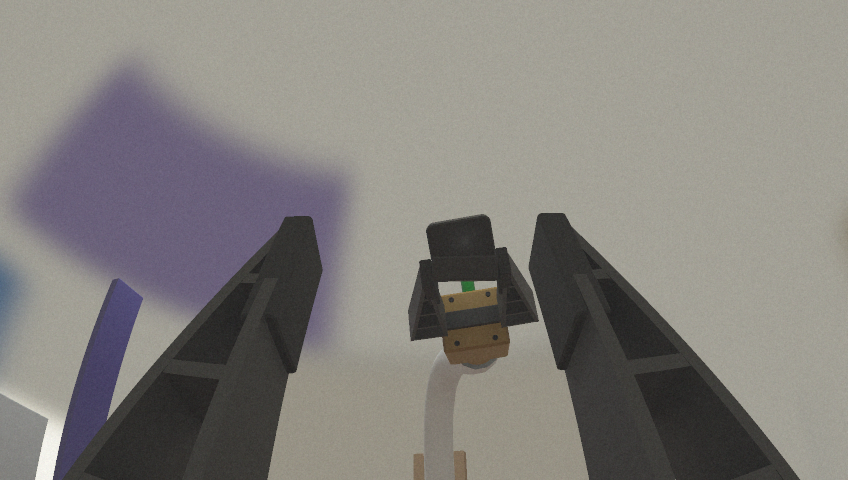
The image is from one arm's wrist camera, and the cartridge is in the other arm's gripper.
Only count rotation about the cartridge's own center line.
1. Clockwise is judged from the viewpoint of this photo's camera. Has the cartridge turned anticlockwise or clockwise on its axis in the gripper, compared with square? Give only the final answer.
clockwise
